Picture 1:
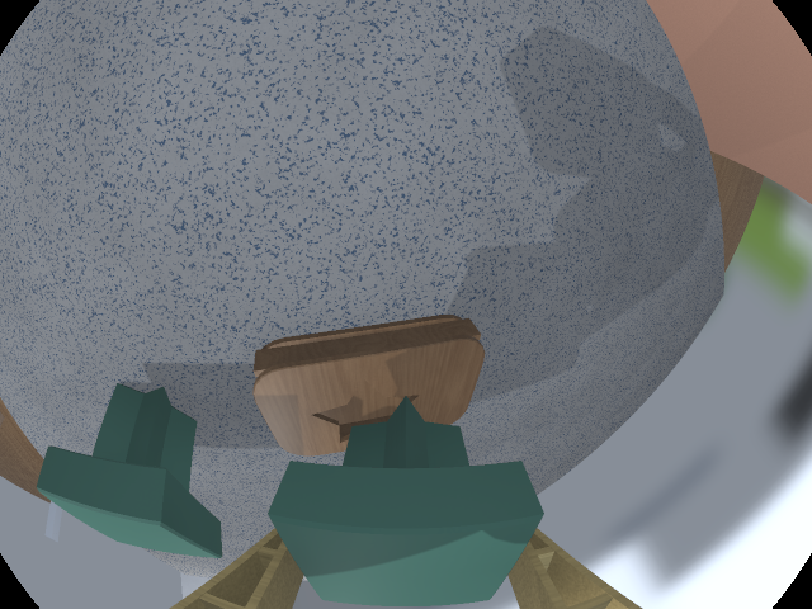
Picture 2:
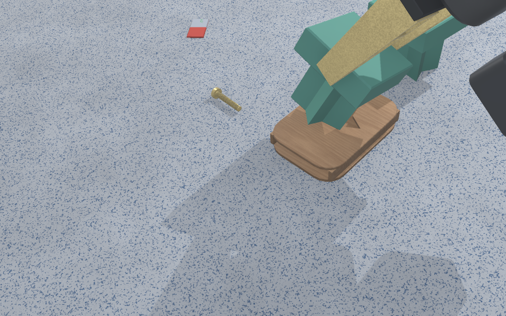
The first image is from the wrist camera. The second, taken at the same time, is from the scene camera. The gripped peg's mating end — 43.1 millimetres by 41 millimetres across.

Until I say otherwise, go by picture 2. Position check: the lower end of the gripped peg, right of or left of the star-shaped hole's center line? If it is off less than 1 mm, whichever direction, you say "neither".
Left
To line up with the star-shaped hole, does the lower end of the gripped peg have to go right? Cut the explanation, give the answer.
Yes
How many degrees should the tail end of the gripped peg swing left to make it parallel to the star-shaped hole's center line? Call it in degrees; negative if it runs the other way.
+26
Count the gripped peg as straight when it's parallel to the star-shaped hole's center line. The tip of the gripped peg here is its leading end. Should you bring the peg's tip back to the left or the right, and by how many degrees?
The right, 26°
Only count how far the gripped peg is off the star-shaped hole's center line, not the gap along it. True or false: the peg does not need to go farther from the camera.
False
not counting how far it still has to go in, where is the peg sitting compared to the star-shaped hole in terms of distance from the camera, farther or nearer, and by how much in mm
nearer, 6.6 mm
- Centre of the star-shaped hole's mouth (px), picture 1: [367, 415]
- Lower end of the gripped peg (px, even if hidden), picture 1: [405, 438]
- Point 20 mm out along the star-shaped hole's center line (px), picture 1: [379, 458]
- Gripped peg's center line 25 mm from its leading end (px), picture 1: [405, 484]
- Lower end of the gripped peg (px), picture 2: [317, 109]
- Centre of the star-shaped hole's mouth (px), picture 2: [335, 114]
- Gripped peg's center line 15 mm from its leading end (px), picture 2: [327, 95]
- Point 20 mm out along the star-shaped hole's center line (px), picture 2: [336, 94]
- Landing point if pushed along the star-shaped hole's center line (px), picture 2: [317, 120]
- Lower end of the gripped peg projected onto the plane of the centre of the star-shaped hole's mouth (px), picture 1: [398, 418]
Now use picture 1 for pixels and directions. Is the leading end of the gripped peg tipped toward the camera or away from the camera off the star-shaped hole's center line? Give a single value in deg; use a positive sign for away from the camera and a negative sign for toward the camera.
+23
